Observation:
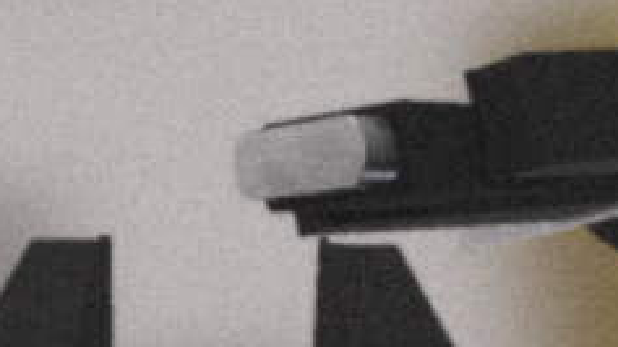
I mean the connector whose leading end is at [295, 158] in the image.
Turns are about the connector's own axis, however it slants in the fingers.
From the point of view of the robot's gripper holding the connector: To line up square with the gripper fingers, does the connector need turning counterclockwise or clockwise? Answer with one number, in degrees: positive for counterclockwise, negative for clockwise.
-8

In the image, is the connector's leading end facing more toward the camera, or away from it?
Toward

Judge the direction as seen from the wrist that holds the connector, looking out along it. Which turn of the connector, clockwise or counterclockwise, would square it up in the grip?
Clockwise

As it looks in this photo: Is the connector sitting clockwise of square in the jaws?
Yes

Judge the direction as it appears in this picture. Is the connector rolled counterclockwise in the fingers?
No
